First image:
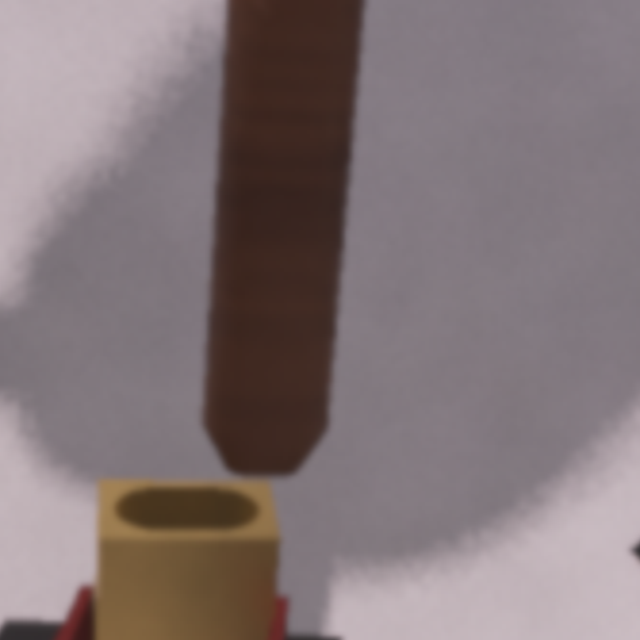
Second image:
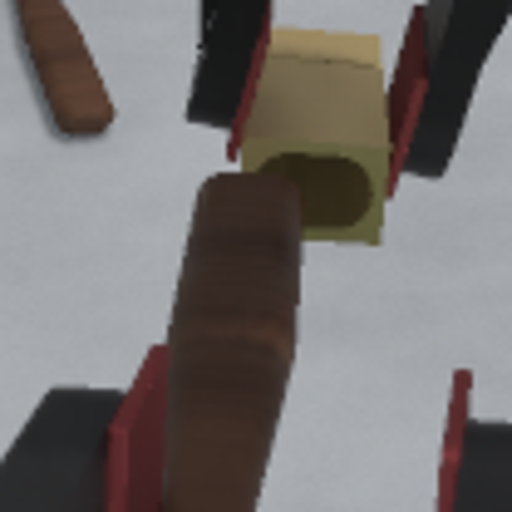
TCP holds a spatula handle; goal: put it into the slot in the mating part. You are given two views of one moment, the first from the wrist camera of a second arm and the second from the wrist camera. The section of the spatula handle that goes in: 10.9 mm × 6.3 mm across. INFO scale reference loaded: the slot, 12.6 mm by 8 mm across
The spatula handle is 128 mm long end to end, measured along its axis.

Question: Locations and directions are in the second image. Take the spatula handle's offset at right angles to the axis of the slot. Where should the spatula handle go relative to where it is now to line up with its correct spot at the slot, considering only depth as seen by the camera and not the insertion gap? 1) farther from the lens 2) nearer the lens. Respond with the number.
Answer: 1

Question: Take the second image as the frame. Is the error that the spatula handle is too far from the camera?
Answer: No

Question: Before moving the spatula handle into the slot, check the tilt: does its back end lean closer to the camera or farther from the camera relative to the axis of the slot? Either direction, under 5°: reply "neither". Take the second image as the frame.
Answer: neither

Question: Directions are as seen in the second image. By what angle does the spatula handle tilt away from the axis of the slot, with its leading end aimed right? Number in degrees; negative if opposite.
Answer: 0
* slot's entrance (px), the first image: (187, 508)
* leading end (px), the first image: (262, 467)
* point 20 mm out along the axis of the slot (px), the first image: (198, 293)
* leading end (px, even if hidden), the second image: (252, 191)
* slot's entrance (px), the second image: (312, 191)
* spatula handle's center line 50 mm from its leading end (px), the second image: (226, 376)
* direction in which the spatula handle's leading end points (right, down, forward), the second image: [-0.12, -0.25, 0.96]
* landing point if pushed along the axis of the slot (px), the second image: (253, 179)
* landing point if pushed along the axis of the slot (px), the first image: (259, 513)
